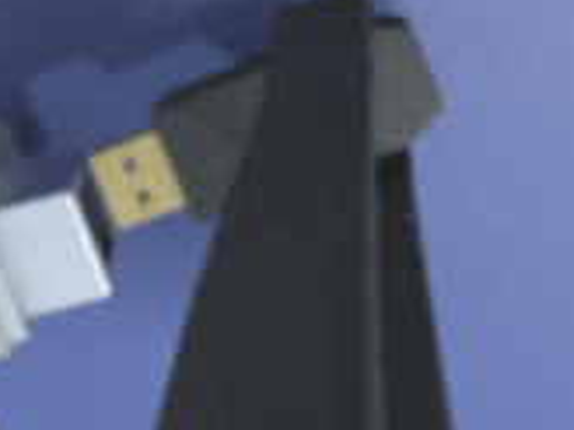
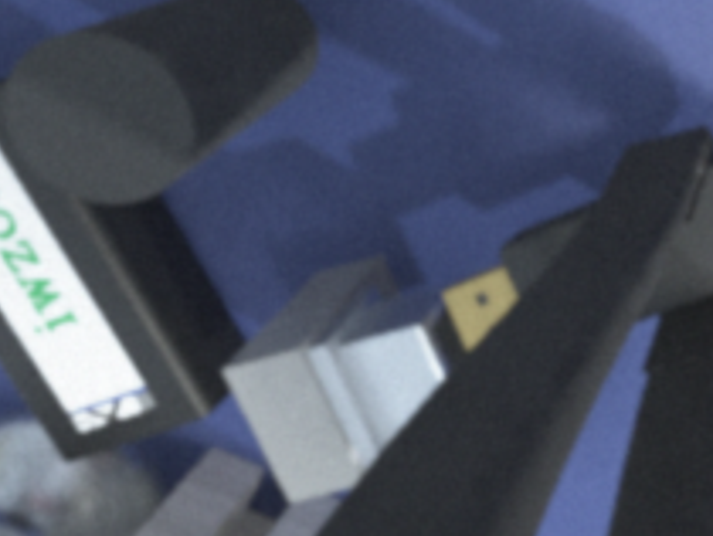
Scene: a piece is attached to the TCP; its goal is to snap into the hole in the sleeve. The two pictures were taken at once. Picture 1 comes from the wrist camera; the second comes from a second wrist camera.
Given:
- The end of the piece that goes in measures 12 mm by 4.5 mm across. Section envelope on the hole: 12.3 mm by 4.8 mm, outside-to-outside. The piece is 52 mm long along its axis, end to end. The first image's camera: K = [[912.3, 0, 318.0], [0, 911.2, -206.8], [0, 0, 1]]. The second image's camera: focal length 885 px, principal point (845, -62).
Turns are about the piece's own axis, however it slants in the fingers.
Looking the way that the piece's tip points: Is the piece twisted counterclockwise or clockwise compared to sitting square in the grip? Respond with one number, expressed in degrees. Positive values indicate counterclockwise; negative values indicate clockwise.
-14
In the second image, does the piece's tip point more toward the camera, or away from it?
away
